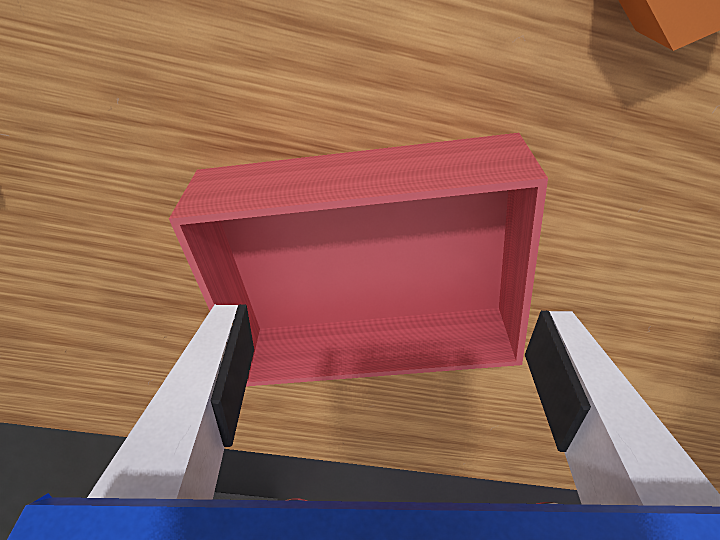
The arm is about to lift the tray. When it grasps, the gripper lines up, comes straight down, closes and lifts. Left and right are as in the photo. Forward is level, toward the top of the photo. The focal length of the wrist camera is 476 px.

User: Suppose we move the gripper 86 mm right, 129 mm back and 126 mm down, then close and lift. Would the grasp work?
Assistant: Yes.

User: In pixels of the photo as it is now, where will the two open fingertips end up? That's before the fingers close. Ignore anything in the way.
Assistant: (454, 326) and (566, 328)

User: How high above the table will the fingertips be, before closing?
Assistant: 34 mm

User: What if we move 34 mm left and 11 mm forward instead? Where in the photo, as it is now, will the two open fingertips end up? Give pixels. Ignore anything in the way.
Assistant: (98, 293) and (398, 299)

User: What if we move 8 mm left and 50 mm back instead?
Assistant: (248, 439) and (470, 443)

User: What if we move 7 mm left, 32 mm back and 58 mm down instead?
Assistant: (271, 276) and (452, 280)
